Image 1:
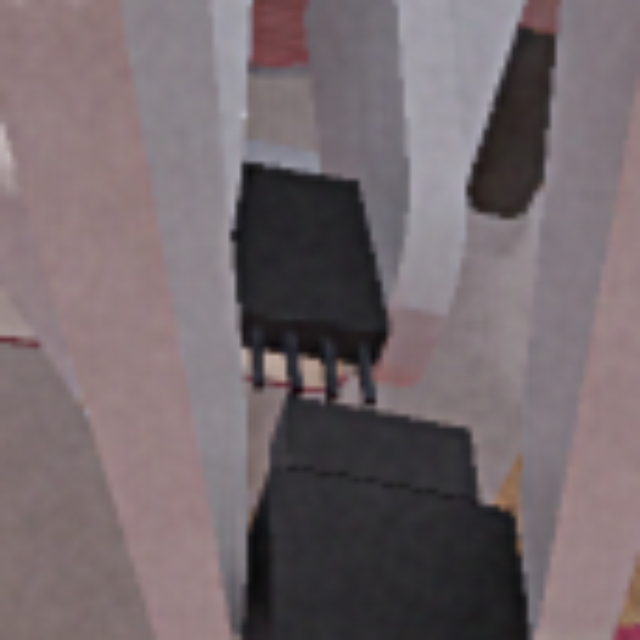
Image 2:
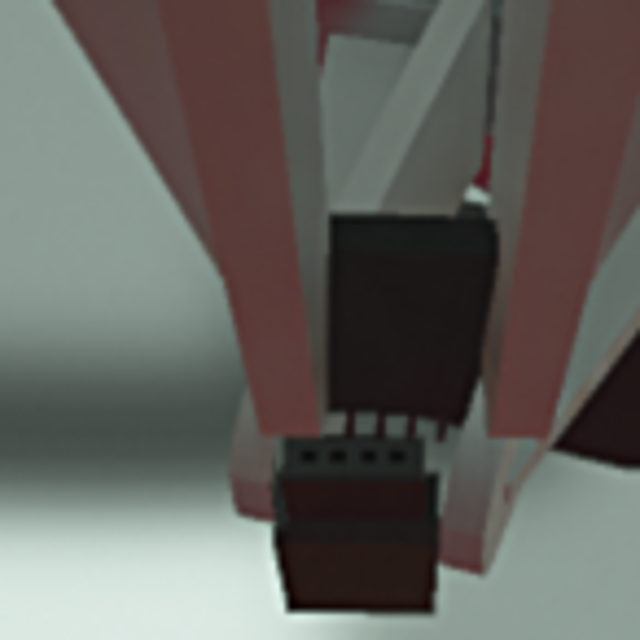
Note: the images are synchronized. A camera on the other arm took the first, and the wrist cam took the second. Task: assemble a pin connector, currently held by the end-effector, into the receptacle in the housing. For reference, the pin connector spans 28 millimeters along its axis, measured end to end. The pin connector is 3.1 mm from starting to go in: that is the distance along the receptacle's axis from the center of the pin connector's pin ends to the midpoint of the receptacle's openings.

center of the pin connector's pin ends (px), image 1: [315, 393]
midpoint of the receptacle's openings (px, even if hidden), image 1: [369, 433]
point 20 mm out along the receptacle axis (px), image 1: [356, 261]
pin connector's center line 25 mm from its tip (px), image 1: [287, 205]
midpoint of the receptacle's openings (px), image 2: [353, 455]
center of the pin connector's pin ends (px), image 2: [394, 436]
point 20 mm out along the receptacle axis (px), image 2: [344, 316]
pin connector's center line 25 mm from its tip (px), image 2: [411, 260]
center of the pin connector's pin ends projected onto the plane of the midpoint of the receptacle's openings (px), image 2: [395, 455]
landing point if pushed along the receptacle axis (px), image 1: [316, 423]
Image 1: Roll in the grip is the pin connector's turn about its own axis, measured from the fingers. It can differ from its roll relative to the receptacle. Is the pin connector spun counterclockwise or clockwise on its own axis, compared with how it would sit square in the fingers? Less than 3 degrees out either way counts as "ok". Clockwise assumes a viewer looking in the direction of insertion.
ok
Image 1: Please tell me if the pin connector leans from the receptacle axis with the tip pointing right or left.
right
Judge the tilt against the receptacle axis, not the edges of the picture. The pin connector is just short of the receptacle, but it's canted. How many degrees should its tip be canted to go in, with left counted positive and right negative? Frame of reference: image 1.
+4°
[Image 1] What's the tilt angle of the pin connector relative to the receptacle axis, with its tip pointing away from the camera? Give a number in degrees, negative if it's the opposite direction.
-2
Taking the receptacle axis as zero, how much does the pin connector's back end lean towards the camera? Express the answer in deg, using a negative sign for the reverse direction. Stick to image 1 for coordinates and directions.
-2
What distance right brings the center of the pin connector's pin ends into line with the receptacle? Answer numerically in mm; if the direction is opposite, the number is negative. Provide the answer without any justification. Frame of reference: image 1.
3
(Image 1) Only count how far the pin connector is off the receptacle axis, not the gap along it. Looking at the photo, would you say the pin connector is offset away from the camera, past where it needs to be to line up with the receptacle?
No
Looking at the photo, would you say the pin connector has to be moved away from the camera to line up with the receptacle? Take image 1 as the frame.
Yes
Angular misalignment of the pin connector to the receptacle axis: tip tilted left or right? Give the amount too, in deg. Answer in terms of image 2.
left, 3 degrees
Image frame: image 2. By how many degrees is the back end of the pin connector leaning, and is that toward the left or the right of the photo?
3°, toward the right.
